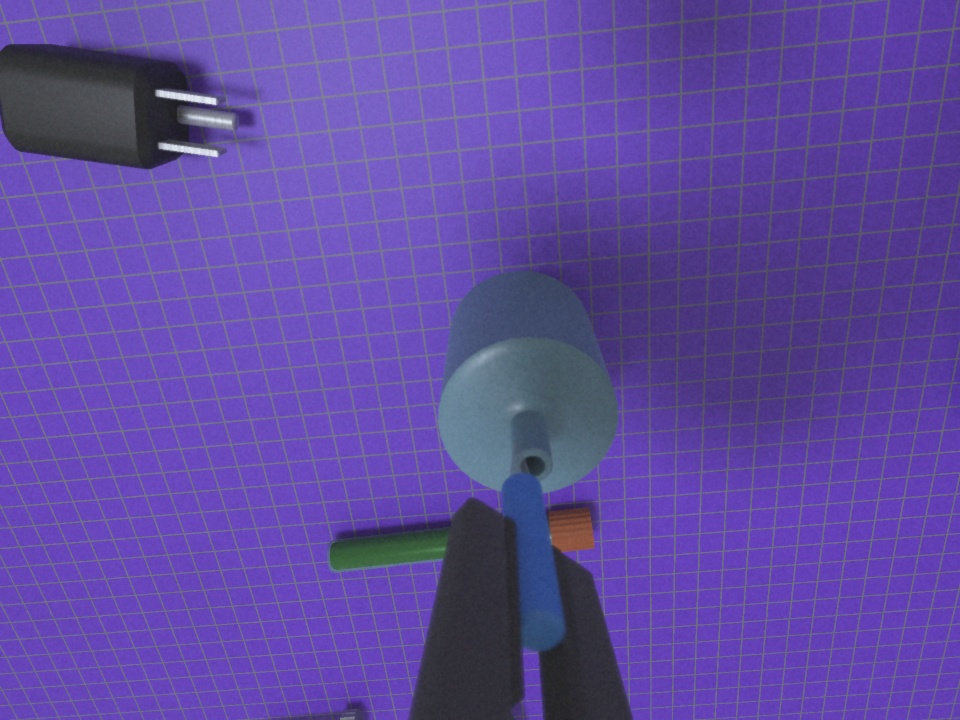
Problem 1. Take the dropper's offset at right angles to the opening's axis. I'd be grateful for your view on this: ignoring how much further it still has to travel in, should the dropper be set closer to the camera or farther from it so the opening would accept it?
farther

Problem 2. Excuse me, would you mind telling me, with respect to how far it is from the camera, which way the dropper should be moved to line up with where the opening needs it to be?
Farther from the camera

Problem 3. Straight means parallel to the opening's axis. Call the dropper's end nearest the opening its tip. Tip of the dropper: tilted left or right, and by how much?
Left by 2°

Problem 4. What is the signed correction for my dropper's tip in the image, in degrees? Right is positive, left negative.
2°

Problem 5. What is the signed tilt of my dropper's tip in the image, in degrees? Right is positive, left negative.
-2°

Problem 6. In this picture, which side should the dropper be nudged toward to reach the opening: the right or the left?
It should be nudged toward the right.

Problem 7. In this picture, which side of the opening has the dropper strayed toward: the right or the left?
It has strayed toward the left.

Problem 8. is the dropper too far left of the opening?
yes
